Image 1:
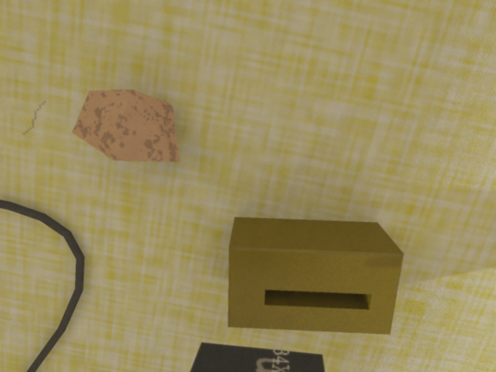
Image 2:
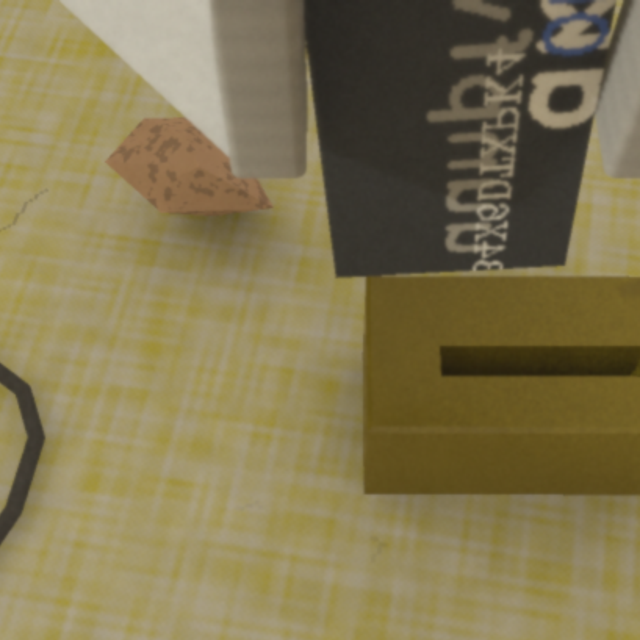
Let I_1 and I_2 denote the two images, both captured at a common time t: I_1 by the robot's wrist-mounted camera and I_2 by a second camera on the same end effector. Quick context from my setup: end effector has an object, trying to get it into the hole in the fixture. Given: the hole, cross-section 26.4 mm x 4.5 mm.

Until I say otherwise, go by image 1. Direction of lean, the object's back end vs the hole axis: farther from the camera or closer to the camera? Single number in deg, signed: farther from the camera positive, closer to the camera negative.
-7
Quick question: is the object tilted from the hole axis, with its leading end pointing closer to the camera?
no
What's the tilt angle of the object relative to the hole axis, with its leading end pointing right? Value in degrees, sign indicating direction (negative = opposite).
4
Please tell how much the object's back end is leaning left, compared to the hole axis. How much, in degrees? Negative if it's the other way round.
4
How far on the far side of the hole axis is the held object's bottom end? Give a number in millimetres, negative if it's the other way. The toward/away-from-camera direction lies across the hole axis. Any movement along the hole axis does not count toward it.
-3
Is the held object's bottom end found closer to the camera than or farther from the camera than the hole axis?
closer
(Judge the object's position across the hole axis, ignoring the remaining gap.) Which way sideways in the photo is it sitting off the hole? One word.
left
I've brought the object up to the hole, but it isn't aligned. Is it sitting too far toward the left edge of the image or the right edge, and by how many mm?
The left edge, 14 mm
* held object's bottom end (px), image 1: (260, 352)
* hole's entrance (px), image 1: (317, 299)
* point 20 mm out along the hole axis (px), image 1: (333, 360)
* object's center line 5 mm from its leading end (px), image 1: (258, 369)
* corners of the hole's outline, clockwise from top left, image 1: (265, 289), (371, 294), (369, 309), (264, 305)
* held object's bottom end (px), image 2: (448, 265)
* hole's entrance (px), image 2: (545, 361)
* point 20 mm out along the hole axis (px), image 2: (585, 262)
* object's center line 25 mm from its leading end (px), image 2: (455, 52)
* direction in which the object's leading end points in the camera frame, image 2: [0.08, 0.50, 0.86]
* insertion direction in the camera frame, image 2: [0.00, 0.41, 0.91]
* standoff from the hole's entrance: 19 mm
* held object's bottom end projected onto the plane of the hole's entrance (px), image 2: (431, 359)
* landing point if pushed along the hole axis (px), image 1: (260, 296)
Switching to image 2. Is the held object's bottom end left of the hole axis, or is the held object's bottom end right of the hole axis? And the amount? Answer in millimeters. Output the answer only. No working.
left, 14 mm
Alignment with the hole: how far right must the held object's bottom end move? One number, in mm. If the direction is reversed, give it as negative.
14
